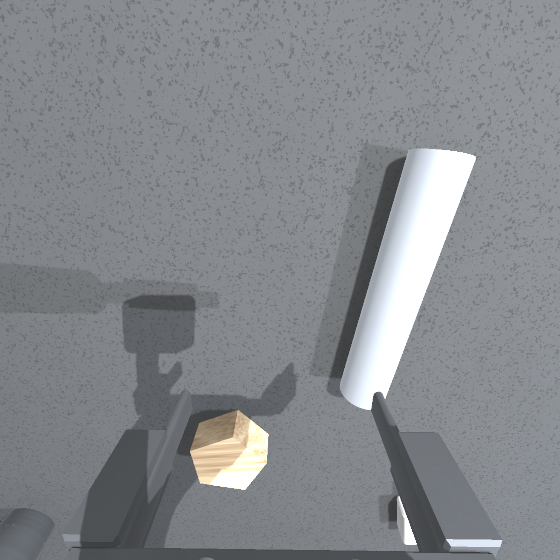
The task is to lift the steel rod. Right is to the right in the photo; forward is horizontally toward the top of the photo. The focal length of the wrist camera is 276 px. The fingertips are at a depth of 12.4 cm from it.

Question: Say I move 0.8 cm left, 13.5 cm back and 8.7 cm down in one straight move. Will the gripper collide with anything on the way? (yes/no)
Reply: yes

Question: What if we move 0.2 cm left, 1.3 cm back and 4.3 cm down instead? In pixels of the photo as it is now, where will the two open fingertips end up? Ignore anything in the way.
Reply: (212, 363) and (344, 364)

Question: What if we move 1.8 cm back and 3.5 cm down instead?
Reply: (213, 379) and (350, 380)

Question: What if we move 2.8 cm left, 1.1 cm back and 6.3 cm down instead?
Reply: (180, 342) and (299, 343)

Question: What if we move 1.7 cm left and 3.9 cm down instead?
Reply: (182, 348) and (321, 349)

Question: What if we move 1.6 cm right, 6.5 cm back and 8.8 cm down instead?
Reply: (252, 379) and (349, 380)

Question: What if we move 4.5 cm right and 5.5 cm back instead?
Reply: (290, 483) and (446, 485)

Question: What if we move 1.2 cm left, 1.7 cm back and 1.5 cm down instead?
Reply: (180, 403) and (335, 405)

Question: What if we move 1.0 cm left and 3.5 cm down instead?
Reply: (192, 353) and (335, 354)
